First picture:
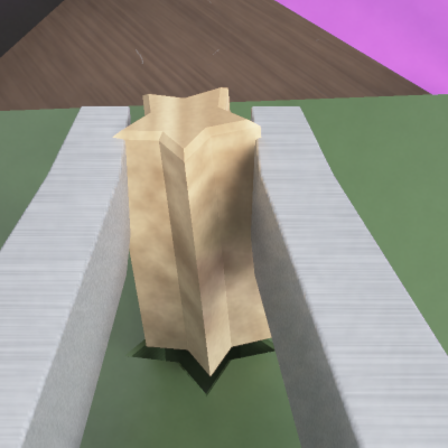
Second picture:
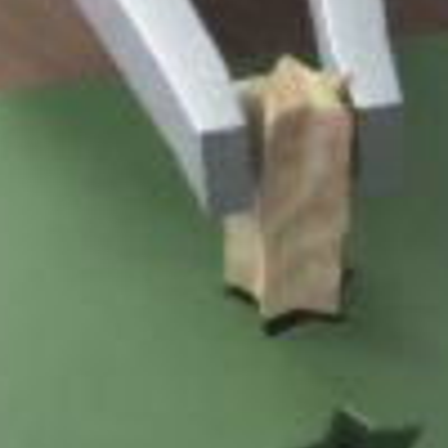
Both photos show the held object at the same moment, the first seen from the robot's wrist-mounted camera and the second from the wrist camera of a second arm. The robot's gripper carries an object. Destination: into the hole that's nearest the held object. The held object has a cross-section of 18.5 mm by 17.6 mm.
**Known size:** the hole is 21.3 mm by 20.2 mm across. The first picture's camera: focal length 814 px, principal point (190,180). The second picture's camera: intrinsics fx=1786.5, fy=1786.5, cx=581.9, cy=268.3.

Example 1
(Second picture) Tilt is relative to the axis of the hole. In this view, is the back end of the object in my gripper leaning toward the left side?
No
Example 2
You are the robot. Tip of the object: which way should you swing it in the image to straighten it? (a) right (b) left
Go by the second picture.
a
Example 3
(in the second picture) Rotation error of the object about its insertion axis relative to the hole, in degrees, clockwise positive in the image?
+2
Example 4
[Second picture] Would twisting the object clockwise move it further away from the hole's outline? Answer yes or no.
Yes
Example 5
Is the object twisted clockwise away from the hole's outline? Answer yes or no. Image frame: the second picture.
Yes
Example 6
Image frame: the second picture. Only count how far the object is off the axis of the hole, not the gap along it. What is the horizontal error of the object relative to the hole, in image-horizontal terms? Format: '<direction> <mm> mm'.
left 1 mm
